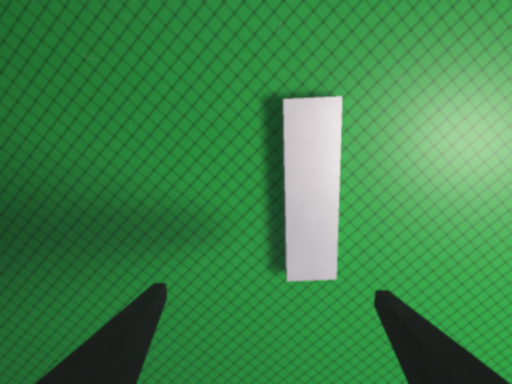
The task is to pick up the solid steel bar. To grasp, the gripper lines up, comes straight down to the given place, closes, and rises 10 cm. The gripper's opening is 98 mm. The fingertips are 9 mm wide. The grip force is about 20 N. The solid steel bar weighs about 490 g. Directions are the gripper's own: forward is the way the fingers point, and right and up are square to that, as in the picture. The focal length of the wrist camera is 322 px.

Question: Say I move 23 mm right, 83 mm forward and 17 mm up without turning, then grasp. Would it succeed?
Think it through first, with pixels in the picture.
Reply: Open fingertips: (230, 201) and (369, 206)
Their height above the table: 3 mm
Way in: clear.
The fingers overlap it by 11 mm from their tips.
Width at the pads: 35 mm
Once gripped, the pads press on it head-on.
Weight: about 490 g
Center of mass: (310, 193), 9 mm horizontally from the middle of where it's gripped
The pads can hold that.
Answer: Yes.

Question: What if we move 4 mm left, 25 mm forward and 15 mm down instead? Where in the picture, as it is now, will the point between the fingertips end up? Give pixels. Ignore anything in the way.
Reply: (260, 290)

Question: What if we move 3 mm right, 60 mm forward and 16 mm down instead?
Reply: (270, 261)
